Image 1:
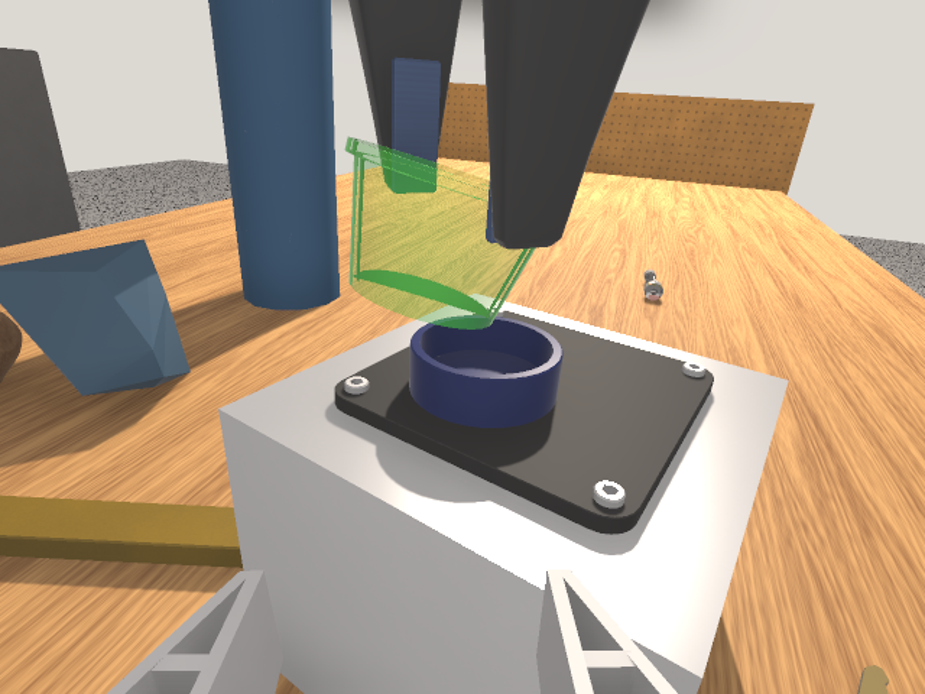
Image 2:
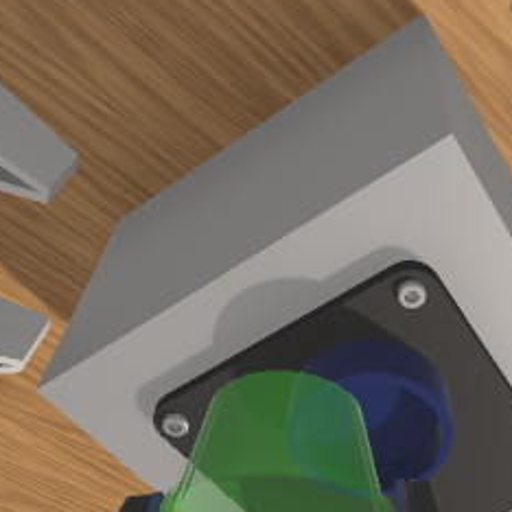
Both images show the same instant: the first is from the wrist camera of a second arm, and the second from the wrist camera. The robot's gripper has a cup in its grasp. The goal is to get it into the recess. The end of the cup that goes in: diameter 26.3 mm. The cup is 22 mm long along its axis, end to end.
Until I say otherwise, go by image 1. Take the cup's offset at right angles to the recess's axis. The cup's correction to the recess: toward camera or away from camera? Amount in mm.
Away from camera, 22 mm.
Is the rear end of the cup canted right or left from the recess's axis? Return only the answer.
right
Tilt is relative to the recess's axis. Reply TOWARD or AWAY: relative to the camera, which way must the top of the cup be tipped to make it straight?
TOWARD
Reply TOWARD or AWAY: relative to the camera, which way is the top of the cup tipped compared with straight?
AWAY
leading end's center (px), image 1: (422, 299)
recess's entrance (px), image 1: (486, 343)
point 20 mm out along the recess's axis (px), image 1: (493, 258)
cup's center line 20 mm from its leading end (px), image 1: (455, 187)
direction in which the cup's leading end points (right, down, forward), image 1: [-0.30, 0.90, 0.31]
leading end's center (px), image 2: (286, 417)
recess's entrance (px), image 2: (370, 440)
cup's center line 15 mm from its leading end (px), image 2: (282, 492)
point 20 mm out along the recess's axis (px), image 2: (371, 509)
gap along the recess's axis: 18 mm
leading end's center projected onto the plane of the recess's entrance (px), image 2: (293, 357)
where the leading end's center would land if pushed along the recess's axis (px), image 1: (419, 386)
